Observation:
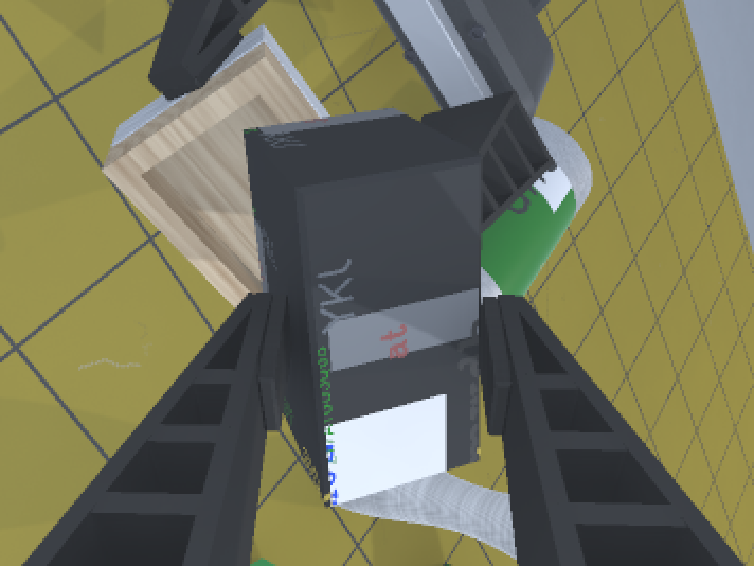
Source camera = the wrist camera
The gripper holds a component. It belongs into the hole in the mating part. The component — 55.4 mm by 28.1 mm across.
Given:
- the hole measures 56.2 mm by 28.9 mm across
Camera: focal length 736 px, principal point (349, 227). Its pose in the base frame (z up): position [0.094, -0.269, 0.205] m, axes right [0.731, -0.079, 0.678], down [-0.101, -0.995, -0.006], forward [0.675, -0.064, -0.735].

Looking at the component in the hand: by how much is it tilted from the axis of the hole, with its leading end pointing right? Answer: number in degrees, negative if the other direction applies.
-14

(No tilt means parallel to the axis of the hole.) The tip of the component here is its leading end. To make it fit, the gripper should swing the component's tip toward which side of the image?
Right

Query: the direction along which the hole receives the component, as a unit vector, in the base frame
[0.54, 0.46, -0.70]

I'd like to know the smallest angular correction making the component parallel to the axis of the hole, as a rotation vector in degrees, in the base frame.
[10, -12, 0]

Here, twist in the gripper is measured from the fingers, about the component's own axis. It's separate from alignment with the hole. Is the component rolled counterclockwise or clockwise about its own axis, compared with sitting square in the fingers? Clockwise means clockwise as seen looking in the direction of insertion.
Counterclockwise

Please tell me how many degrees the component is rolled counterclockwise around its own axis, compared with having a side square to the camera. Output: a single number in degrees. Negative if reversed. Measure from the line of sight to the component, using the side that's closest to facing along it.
-31

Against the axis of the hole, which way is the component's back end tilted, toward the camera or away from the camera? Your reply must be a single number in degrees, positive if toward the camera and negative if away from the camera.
+8

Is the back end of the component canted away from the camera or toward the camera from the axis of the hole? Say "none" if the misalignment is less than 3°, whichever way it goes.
Toward

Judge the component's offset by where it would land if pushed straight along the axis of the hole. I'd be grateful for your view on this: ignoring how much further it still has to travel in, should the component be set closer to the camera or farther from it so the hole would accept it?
farther

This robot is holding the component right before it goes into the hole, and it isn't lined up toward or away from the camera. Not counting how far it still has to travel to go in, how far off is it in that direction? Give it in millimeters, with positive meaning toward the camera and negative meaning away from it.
+2.4 mm

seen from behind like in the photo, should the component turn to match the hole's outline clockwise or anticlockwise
anticlockwise

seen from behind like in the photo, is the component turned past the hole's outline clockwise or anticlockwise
clockwise

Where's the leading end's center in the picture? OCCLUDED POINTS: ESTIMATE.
(329, 256)

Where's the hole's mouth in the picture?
(283, 235)

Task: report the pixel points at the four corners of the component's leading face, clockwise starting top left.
(247, 132), (386, 111), (397, 357), (278, 388)

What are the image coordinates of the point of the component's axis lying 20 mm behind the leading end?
(366, 301)

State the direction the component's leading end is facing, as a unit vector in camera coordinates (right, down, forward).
[-0.33, -0.35, 0.88]

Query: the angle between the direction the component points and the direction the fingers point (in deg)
27

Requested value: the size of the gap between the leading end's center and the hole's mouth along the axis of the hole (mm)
13.8

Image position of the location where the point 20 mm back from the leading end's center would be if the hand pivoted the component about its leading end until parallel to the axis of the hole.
(340, 320)

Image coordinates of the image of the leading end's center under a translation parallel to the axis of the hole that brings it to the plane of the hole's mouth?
(323, 220)
